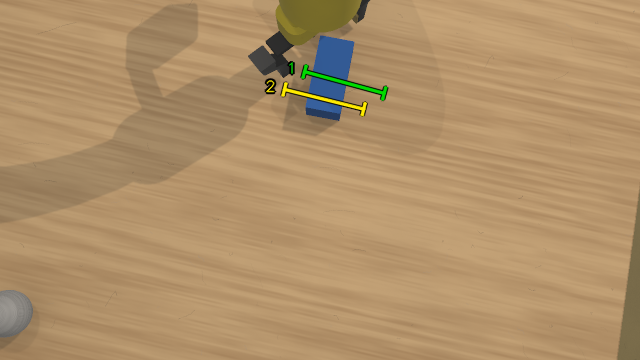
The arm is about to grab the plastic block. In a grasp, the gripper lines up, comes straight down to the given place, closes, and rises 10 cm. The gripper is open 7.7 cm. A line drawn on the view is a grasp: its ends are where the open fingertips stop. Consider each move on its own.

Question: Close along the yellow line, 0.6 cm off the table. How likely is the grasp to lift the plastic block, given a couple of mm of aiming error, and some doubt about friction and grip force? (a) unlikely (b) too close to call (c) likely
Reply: c

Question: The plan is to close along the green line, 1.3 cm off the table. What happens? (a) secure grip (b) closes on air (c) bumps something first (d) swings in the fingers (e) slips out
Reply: a

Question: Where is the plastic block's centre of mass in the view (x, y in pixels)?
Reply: (329, 78)
